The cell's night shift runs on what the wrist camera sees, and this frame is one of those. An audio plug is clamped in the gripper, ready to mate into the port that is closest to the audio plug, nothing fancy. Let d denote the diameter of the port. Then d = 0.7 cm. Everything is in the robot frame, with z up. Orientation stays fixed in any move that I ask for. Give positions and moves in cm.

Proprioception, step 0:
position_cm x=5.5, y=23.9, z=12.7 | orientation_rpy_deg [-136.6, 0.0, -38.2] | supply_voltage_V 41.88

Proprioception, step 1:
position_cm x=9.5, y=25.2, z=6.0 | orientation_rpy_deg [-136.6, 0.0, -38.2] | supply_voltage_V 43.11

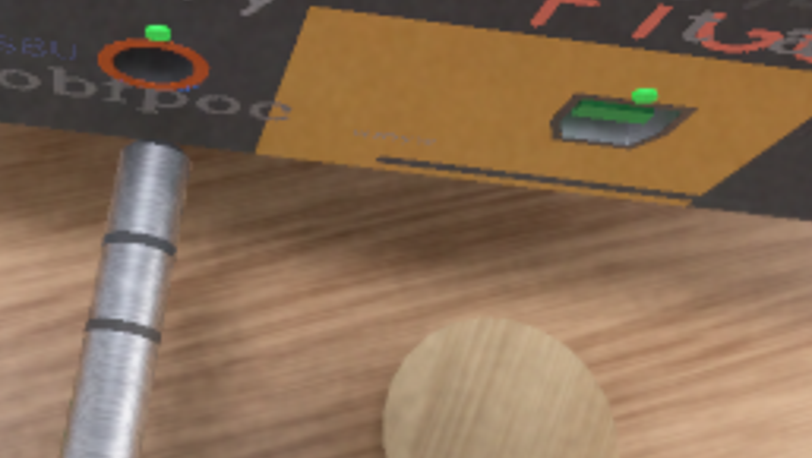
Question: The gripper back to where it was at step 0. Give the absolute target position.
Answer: x=5.5, y=23.9, z=12.7

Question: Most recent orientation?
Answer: [-136.6, 0.0, -38.2]
